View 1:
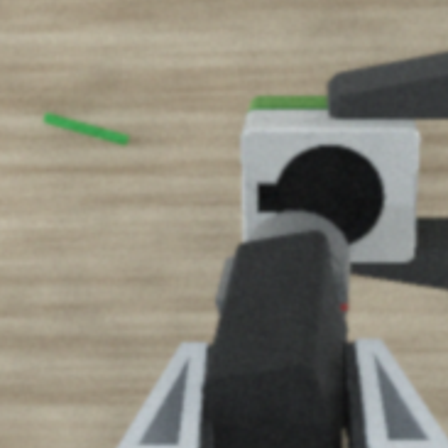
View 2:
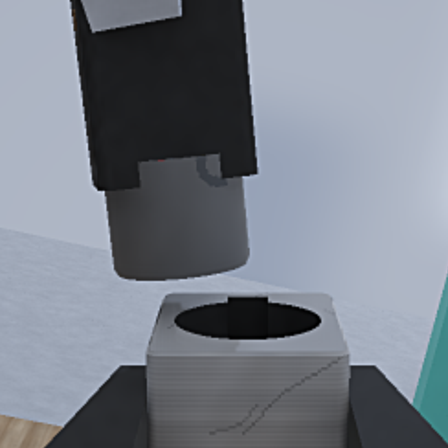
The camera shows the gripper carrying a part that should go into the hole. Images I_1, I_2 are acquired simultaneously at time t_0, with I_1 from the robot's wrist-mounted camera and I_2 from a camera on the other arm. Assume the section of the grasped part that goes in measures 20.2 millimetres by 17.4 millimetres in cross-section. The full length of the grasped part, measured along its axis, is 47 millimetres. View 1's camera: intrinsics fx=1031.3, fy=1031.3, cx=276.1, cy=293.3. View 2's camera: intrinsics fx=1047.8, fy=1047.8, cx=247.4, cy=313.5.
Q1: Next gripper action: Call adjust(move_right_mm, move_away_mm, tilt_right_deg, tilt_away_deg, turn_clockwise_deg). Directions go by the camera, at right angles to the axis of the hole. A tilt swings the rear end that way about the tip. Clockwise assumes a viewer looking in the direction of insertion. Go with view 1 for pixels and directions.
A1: adjust(5.0, -8.4, 2, -5, 12)
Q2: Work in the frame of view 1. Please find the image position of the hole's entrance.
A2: (329, 197)
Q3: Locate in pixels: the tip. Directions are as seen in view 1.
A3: (297, 257)
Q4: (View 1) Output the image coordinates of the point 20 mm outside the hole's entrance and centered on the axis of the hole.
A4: (330, 243)
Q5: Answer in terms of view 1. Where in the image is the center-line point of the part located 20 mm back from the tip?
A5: (288, 321)
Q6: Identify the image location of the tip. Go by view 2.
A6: (182, 267)
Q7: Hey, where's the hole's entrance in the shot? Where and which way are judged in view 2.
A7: (247, 319)
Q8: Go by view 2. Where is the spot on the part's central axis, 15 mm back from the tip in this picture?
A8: (170, 149)
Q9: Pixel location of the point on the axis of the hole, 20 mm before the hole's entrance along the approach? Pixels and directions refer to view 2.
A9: (247, 157)
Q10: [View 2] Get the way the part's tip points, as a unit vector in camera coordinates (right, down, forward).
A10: [0.09, 0.97, 0.21]
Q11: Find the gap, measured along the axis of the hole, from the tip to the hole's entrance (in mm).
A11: 5.4
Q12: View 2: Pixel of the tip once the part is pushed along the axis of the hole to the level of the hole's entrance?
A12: (183, 308)
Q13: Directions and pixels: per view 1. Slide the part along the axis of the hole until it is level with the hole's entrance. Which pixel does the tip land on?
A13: (298, 244)
